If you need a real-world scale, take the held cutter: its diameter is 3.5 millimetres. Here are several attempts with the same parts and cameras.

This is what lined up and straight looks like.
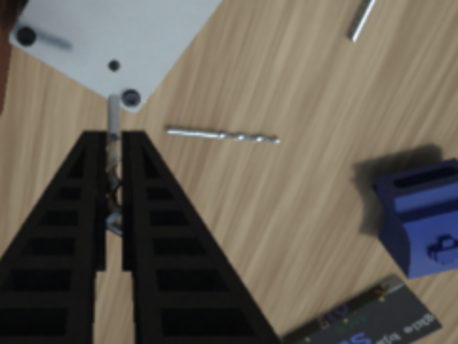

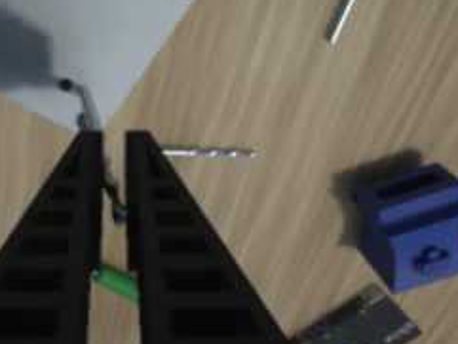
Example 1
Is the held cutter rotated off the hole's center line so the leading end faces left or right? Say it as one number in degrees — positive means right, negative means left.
-5.8
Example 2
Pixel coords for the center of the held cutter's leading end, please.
x=84, y=92
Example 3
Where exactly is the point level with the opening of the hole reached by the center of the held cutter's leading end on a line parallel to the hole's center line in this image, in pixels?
x=84, y=91

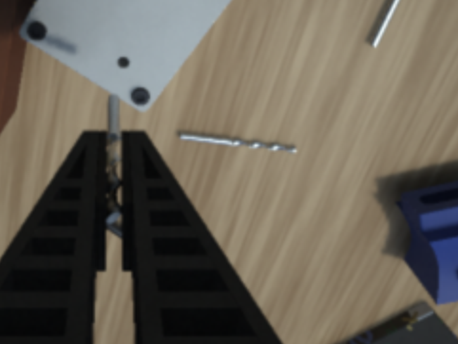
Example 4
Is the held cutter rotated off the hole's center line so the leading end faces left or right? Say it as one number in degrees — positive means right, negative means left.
-4.1
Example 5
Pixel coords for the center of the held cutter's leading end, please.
x=113, y=98
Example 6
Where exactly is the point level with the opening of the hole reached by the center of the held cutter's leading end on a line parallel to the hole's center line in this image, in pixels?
x=118, y=69

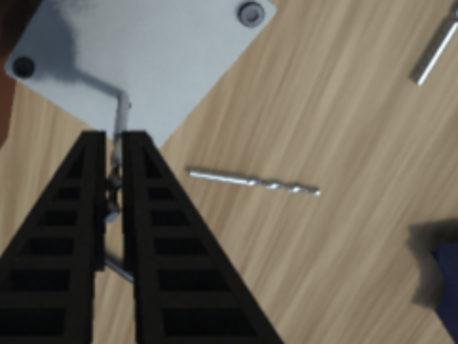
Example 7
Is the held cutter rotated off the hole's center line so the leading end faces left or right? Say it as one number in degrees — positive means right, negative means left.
-2.3
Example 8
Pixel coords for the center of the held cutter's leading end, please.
x=123, y=97
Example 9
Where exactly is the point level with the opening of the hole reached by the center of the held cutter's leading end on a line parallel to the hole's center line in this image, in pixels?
x=123, y=96

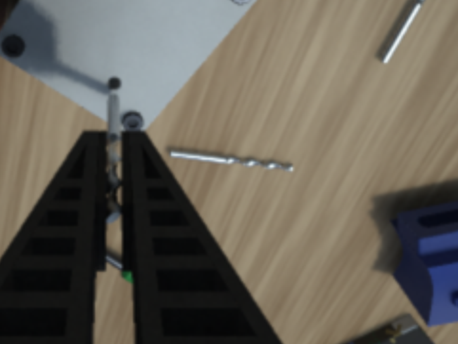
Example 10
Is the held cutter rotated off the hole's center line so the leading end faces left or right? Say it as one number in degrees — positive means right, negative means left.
-0.4
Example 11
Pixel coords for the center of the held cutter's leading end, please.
x=113, y=98
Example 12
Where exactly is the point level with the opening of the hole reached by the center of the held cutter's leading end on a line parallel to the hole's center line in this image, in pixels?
x=113, y=93
